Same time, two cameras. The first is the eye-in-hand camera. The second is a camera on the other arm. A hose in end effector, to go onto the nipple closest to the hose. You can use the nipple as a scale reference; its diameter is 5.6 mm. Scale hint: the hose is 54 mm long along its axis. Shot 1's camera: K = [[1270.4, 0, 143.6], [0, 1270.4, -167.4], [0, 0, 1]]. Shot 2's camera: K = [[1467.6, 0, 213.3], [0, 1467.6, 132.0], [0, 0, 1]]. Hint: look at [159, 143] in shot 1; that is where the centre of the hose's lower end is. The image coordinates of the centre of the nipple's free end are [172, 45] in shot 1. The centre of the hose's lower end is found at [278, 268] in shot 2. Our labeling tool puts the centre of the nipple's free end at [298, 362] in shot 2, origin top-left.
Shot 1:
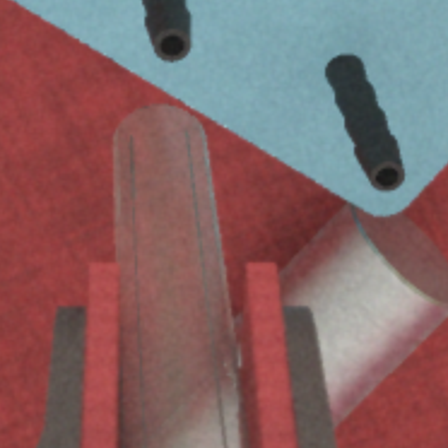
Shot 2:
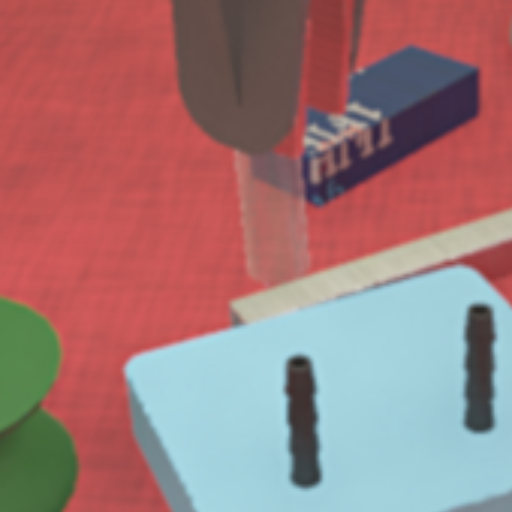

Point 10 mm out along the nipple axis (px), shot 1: [180, 93]
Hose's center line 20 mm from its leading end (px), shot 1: [171, 279]
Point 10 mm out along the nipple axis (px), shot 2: [295, 311]
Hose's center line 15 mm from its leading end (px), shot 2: [270, 185]
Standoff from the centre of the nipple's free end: 19.8 mm
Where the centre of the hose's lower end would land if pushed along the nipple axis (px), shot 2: [285, 371]
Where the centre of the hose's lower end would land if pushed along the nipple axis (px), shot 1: [145, 41]
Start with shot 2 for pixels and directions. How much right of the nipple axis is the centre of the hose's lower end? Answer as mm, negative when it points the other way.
-2.2
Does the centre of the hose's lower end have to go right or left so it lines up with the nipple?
Right
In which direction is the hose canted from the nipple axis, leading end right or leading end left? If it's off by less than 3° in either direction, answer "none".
none
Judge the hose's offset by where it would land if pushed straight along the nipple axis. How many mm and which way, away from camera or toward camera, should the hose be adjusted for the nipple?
2.2 mm away from the camera.
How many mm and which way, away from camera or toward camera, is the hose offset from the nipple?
2.2 mm toward the camera.
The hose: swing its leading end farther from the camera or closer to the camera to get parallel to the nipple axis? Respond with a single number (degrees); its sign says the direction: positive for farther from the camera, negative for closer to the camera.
-1
